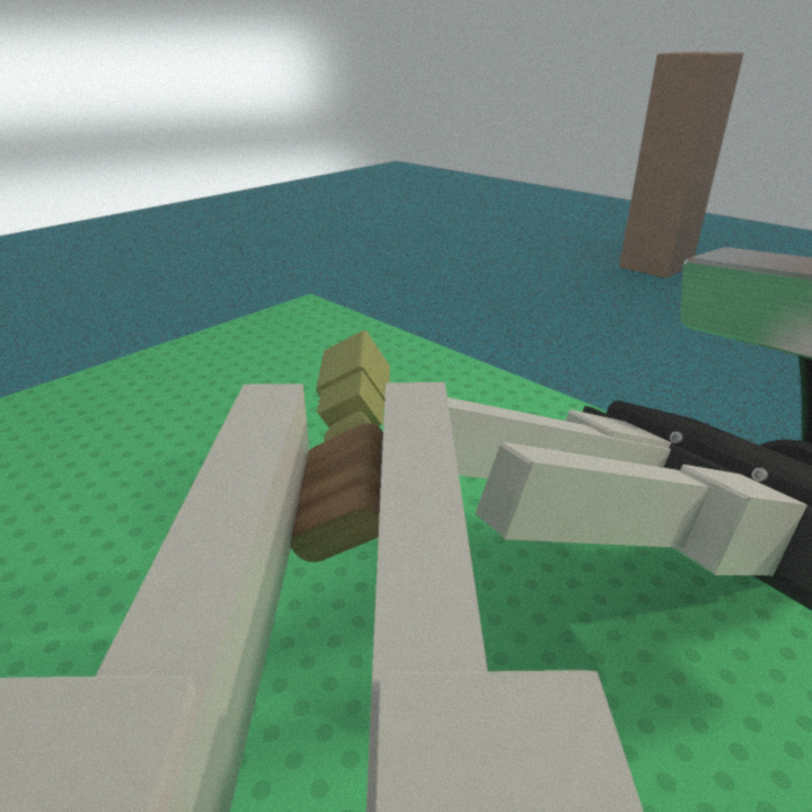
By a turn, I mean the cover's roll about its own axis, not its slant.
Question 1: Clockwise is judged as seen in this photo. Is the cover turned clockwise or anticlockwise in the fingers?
anticlockwise
